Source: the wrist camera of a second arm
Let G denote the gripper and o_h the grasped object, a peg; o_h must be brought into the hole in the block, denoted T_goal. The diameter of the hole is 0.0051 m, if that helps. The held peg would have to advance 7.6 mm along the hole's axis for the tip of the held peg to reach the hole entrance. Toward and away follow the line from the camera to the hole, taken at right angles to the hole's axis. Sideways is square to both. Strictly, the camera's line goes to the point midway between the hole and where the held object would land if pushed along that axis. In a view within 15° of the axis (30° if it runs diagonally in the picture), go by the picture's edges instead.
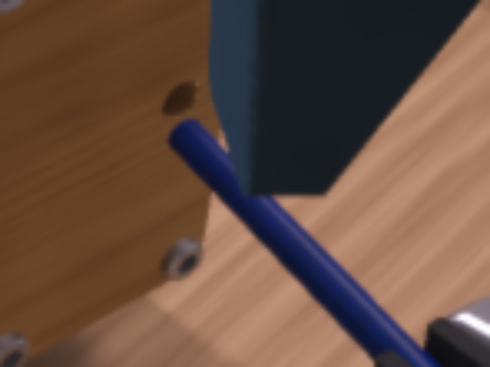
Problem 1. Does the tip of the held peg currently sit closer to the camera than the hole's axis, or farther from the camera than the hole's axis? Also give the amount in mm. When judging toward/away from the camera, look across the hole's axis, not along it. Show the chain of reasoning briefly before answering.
Tip at (183, 133), hole at (180, 100)
Gap along the axis ≈ 7.6 mm
Pushed straight in, it lands at (140, 96)
Its miss has a component of 33.0 px closer to the camera
Scale that way ≈ 4.86 px/mm
Offset = 33.0 / 4.86 = 6.8 mm
So: closer, 6.8 mm
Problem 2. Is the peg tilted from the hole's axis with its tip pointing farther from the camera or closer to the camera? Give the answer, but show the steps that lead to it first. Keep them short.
If it were straight, the peg would be seen about 58° from end-on
It's seen about 55° from end-on
Its tail end leans 58 - 55 = 3° closer to the camera, so its tip points farther from the camera
So: farther
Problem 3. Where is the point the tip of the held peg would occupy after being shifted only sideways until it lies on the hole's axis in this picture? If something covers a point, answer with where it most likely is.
(223, 136)
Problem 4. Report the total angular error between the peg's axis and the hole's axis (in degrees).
5 deg
